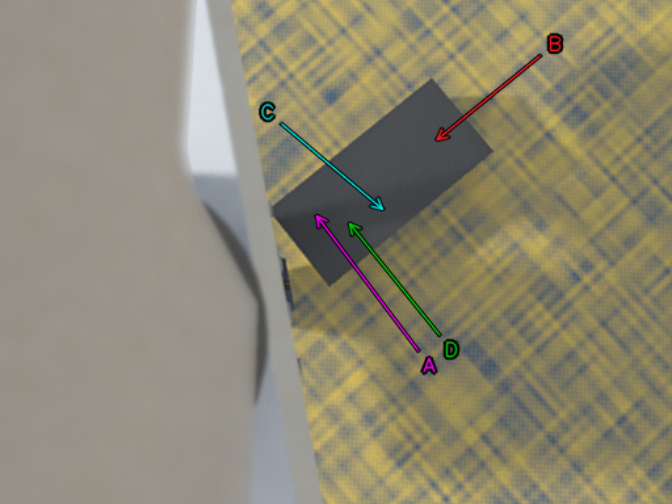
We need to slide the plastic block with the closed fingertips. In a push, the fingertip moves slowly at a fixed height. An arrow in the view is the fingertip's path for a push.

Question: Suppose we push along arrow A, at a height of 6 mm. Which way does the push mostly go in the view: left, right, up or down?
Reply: up

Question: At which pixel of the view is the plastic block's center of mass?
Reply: (380, 185)

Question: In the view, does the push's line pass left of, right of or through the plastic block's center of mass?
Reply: Left of it

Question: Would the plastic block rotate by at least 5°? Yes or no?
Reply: Yes
